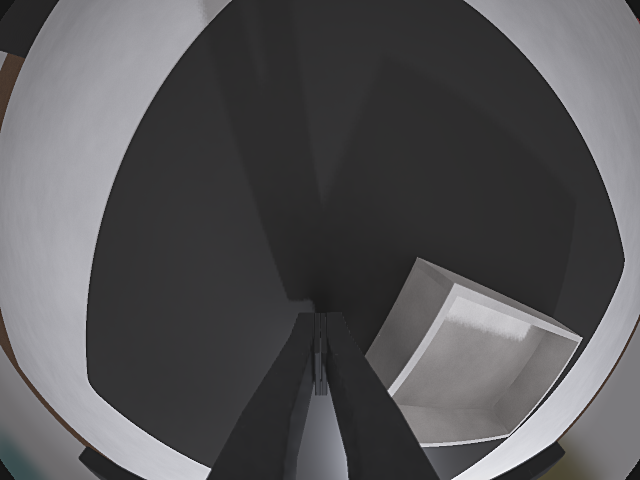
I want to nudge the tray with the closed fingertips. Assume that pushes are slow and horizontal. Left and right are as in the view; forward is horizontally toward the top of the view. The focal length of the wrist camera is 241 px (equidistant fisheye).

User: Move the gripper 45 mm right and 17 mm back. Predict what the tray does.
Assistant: It slides along with almost no turn.

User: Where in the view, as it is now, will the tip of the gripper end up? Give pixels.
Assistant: (406, 356)
